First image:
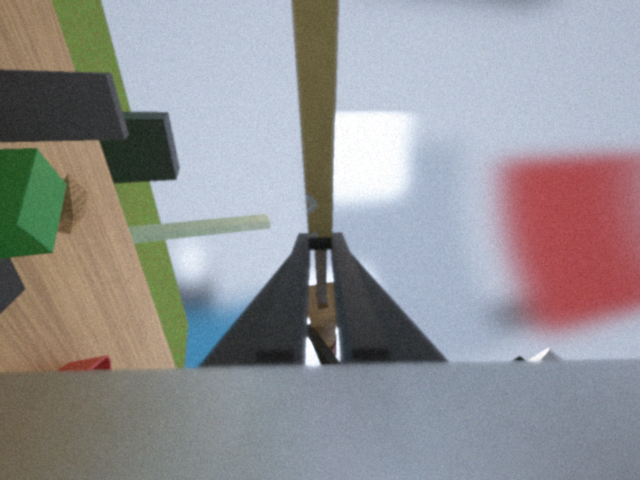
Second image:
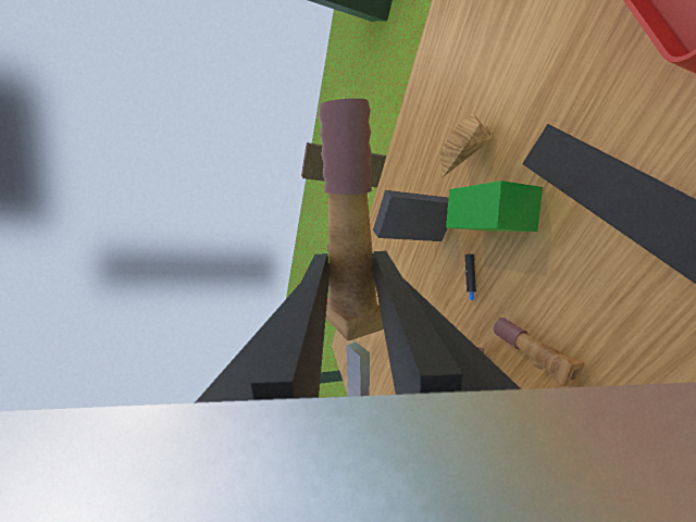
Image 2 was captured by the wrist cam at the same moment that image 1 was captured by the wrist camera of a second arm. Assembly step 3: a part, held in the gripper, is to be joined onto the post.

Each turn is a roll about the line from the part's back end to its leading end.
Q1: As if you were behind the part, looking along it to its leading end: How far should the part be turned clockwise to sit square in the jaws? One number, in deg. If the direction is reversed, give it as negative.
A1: 26
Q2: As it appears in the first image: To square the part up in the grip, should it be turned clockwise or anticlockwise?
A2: anticlockwise
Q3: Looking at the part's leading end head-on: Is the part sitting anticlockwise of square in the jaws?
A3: no
